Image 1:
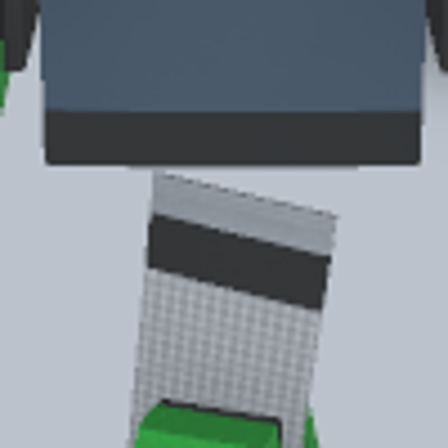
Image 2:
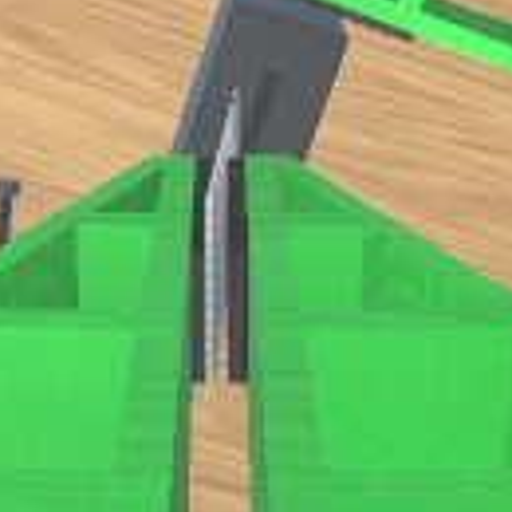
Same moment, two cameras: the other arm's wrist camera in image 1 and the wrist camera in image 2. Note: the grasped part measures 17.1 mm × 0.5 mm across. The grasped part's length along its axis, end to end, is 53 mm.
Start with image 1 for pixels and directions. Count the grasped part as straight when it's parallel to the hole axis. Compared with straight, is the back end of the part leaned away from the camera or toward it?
Away from the camera
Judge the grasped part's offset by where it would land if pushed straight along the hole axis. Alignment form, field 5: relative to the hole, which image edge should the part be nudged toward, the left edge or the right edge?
Left edge
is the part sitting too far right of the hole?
yes
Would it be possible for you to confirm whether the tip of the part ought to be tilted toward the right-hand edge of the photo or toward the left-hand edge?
It ought to be tilted toward the left-hand edge.
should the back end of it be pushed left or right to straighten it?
right
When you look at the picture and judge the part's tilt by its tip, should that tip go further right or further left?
The tip should go further left.
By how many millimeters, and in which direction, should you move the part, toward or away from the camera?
1 mm toward the camera
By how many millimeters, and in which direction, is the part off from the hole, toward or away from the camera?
1 mm away from the camera
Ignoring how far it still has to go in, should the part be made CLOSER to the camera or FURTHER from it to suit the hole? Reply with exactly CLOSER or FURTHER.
CLOSER
